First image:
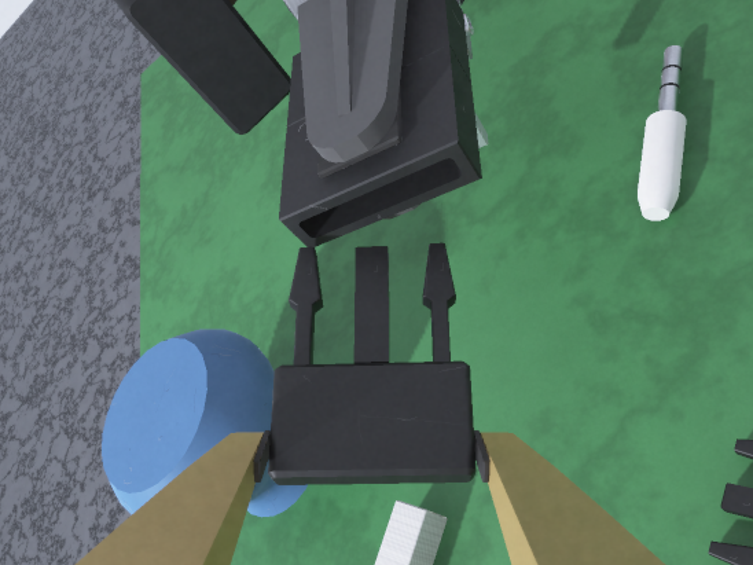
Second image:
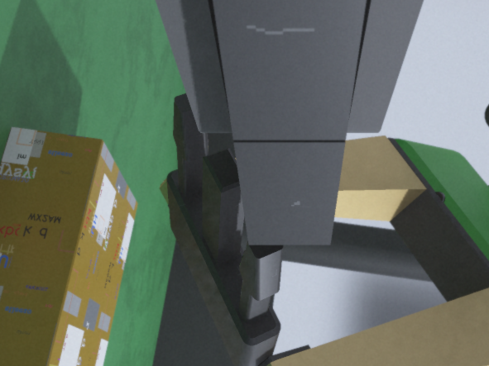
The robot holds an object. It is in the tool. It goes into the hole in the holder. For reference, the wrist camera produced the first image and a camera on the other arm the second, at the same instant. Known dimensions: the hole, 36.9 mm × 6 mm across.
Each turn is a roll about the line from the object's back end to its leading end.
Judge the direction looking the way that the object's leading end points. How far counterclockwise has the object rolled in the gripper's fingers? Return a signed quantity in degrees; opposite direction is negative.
3.2
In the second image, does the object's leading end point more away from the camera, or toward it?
toward
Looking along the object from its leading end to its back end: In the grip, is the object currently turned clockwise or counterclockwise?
clockwise
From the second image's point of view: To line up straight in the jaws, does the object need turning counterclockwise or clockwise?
counterclockwise
